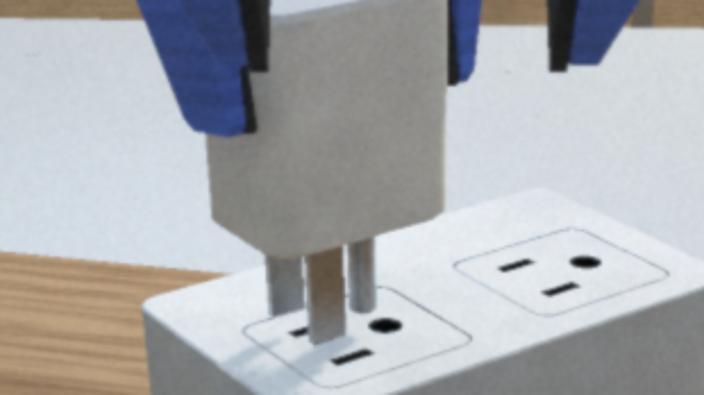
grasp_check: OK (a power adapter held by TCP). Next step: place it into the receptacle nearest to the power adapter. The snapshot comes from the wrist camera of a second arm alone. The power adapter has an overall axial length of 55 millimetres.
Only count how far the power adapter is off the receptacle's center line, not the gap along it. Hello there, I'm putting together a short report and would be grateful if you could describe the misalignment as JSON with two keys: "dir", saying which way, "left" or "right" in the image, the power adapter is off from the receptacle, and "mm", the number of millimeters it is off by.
{"dir": "left", "mm": 3.8}
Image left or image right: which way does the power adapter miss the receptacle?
Image left
